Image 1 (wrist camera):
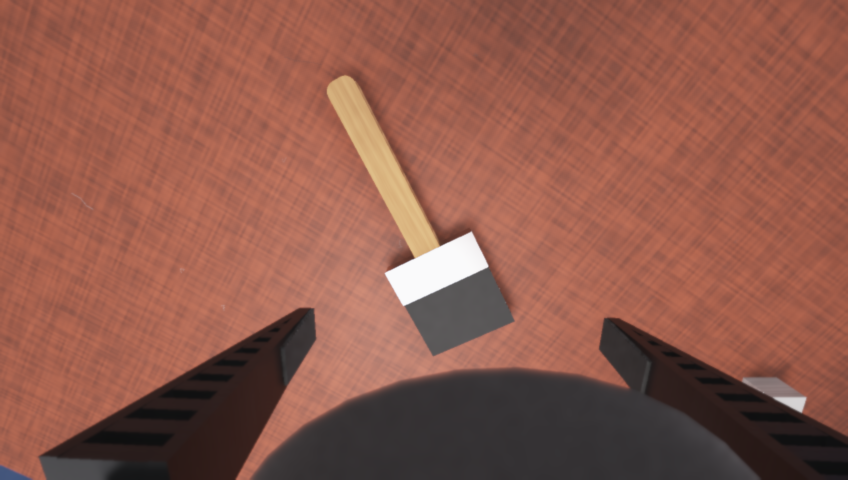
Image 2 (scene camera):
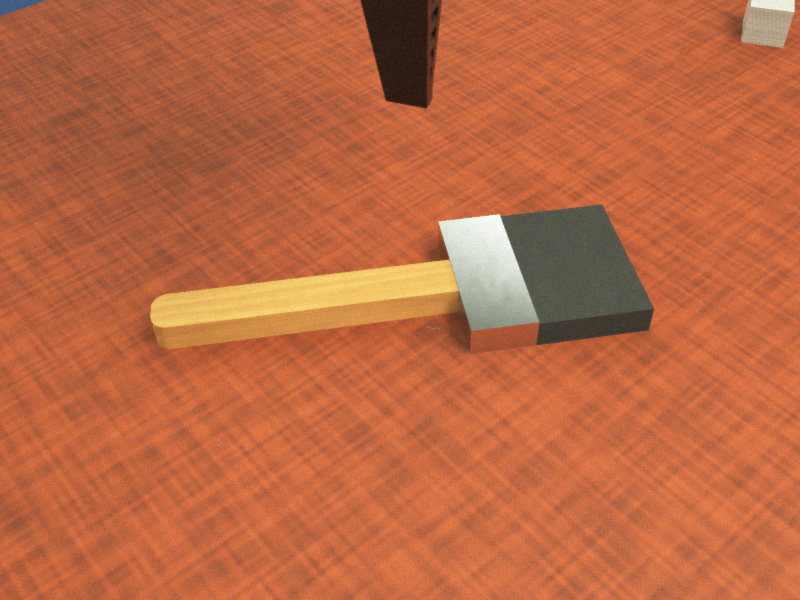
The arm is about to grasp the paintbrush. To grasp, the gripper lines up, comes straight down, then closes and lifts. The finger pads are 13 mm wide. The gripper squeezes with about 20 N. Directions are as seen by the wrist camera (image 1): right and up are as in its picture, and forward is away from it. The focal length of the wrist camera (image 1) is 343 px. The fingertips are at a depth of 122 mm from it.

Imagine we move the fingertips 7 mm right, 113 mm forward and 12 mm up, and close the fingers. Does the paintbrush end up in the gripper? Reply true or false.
true

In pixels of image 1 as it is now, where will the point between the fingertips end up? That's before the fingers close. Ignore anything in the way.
(452, 268)

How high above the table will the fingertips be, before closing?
5 mm
